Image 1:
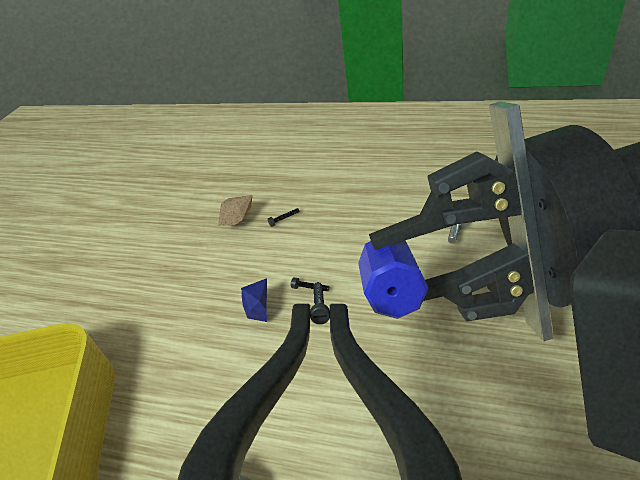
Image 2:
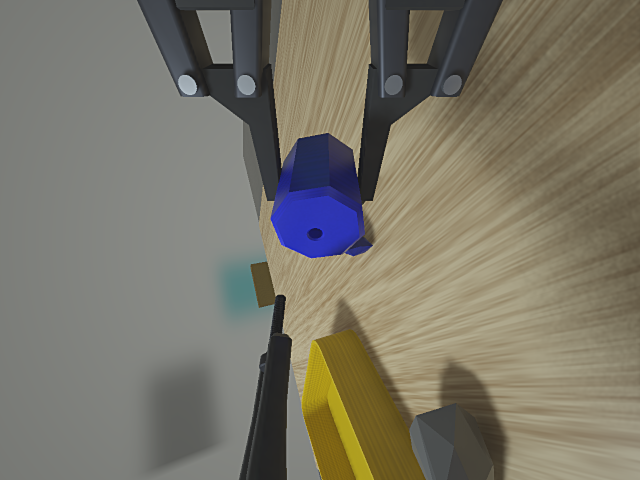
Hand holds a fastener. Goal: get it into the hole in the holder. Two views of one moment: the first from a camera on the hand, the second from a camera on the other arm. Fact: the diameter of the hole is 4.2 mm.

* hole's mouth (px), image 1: (392, 291)
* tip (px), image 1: (317, 286)
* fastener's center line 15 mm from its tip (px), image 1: (319, 302)
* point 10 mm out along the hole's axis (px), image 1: (396, 302)
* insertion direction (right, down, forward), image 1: [0.00, -0.36, 0.93]
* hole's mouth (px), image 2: (315, 234)
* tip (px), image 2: (280, 297)
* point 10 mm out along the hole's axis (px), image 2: (314, 260)
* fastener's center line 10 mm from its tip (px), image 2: (277, 321)
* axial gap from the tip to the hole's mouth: 2 mm
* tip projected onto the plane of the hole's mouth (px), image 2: (281, 293)
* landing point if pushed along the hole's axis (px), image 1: (317, 284)
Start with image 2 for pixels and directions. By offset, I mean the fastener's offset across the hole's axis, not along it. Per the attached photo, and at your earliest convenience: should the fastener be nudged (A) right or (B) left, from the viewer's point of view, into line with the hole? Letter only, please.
A
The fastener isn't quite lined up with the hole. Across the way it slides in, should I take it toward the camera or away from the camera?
toward
